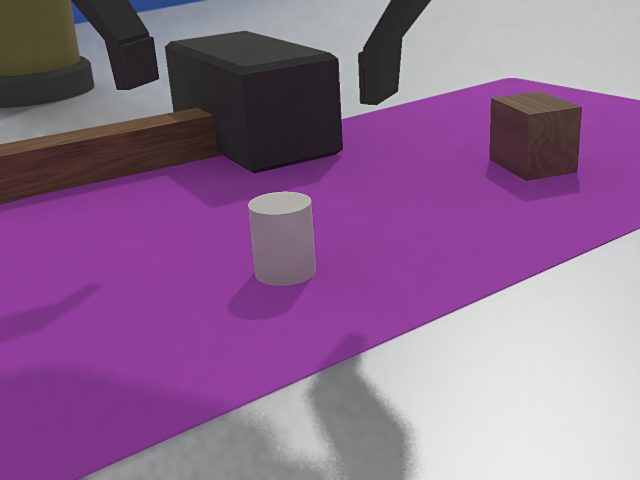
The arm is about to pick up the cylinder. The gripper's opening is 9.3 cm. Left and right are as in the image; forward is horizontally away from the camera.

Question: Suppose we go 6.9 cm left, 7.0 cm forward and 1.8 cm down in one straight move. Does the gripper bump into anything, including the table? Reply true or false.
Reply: false
